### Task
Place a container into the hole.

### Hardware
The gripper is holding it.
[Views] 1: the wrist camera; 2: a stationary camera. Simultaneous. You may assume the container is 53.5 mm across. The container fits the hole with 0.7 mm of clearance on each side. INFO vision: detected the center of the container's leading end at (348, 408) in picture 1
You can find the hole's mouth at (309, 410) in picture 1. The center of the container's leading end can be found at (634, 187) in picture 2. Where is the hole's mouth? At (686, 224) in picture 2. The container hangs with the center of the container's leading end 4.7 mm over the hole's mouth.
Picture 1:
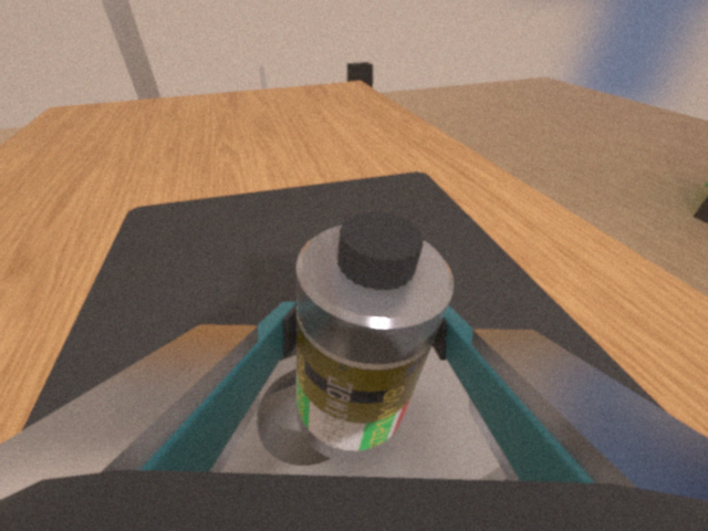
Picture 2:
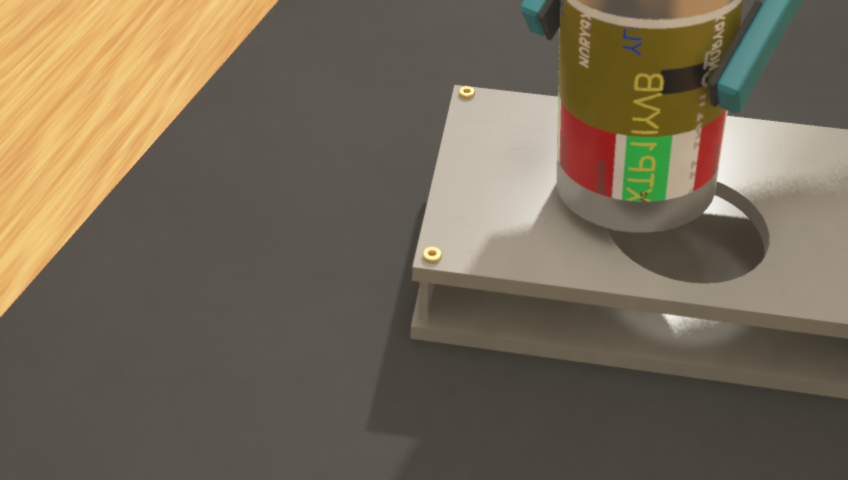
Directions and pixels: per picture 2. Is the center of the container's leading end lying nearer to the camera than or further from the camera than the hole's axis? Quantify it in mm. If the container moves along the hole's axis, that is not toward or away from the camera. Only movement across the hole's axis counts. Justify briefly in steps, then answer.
Picture 2: leading end at (634, 187), hole at (686, 224)
Picture 1: leading end at (348, 408), hole at (309, 410)
Let g be the gap along the axis, d the offset away from picture 2's camera, and s the offset to the right in picture 2
s ≈ -19.9 mm
In picture 2 it looks 7.9 mm out along the axis: 0.75 g + 0.66 d + 0.02 s = 7.9
In picture 1 it looks -4.0 mm out along the axis: 0.49 g - 0.87 d - 0.01 s = -4.0
Solving: g = 4.6 mm, d = 7.4 mm
So: 7.4 mm further
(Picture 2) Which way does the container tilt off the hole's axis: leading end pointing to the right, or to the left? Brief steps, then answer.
Leading end at (634, 187)
50 mm back along its center line: (645, 59)
If it were straight, that would be at (662, 65)
The difference has a component of 17.9 px to the left
At about 3.26 px/mm, that's 17.9 / 3.26 = 5.5 mm
Its rear end leans asin(5.5 / 50) = 6° that way, so its leading end points to the right
So: Right
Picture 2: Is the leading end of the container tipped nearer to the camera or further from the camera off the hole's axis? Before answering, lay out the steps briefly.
If it were straight, the container would be seen about 50° from end-on
It's seen about 53° from end-on
Its rear end leans 53 - 50 = 3° further from the camera, so its leading end points nearer to the camera
So: Nearer
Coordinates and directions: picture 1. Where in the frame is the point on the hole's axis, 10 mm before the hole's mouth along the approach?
(307, 400)
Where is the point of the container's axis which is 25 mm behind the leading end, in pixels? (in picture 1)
(353, 381)
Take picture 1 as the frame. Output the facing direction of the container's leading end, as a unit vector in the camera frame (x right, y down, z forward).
[-0.11, 0.77, 0.63]
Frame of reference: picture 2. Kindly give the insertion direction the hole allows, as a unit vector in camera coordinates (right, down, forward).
[-0.02, 0.71, 0.70]
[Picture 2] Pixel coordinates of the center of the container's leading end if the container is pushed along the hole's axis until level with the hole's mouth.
(632, 197)
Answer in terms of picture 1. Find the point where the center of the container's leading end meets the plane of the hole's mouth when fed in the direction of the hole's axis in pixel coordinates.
(349, 412)
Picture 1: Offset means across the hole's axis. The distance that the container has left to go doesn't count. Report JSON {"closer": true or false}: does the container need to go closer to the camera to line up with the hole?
{"closer": false}
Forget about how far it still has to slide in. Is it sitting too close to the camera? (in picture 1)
Yes
